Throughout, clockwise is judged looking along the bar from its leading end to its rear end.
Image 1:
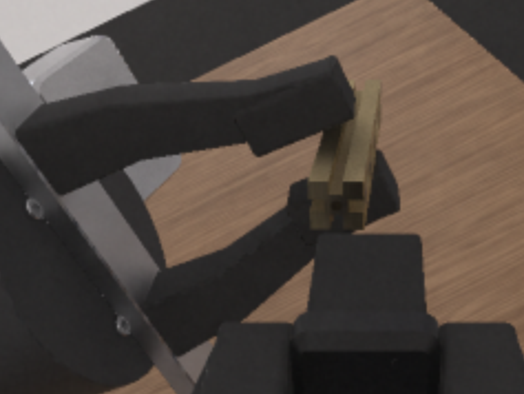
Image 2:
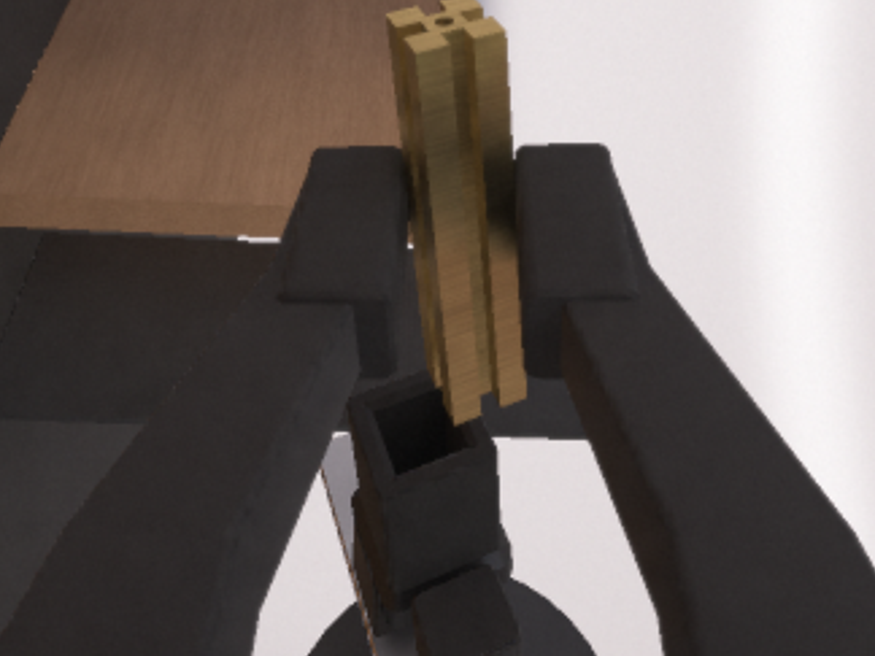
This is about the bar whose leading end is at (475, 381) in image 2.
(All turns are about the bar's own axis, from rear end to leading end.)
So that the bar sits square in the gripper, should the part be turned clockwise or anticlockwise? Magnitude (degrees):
23° anticlockwise
